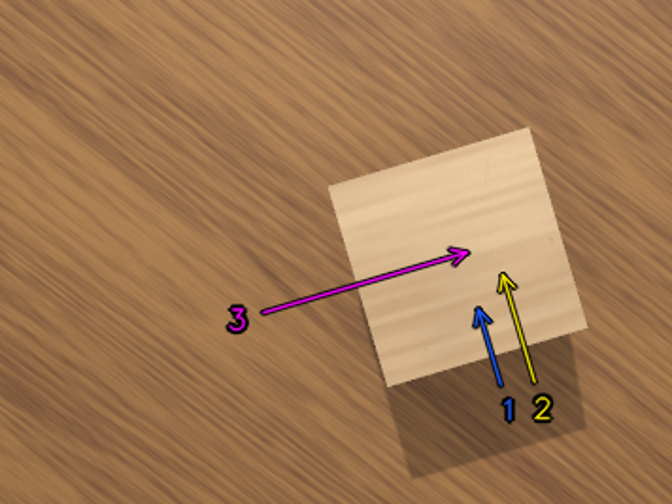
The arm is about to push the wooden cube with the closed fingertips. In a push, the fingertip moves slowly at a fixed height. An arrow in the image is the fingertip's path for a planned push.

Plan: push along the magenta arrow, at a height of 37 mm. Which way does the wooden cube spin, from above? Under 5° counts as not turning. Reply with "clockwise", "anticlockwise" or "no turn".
no turn
